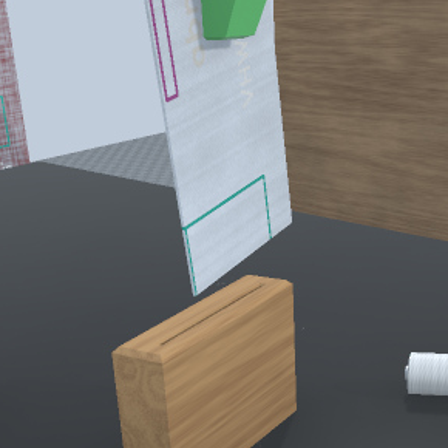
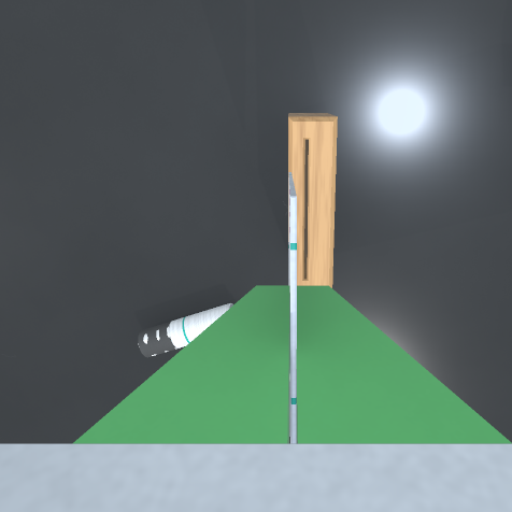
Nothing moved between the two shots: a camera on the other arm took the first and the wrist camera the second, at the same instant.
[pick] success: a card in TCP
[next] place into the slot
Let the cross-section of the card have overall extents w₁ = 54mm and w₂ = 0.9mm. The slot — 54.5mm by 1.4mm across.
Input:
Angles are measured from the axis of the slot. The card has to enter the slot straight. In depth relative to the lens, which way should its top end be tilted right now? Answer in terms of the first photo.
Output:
Away from the lens
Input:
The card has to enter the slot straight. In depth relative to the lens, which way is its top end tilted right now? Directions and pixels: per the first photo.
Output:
Toward the lens
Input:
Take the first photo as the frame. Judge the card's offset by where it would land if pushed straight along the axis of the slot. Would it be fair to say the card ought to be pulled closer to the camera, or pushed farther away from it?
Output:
pulled
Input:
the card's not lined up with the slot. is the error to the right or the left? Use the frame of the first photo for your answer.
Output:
to the right
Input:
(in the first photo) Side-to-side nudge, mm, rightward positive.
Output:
-10 mm
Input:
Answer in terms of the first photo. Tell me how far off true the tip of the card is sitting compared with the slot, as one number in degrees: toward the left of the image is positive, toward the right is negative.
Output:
-4°
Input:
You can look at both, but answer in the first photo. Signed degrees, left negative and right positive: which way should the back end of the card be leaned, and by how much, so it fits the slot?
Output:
+4°
